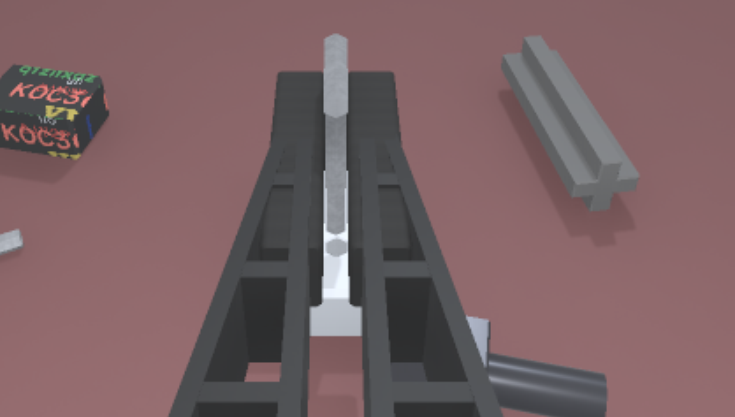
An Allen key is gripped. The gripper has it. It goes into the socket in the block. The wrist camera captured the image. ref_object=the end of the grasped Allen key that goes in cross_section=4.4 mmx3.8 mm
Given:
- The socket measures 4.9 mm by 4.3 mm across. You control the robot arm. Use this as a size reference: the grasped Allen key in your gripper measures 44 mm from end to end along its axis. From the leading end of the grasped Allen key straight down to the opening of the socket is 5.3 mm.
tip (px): [335, 227]
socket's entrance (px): [336, 246]
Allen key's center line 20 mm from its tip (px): [335, 150]
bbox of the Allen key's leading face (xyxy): [326, 219, 345, 235]
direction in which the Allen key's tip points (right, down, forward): [0.00, 0.83, 0.55]
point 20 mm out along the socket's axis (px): [336, 172]
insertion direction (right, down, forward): [0.00, 0.83, 0.55]
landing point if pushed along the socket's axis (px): [335, 246]

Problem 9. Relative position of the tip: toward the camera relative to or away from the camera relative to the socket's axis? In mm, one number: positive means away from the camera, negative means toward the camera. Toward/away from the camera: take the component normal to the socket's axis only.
0.0
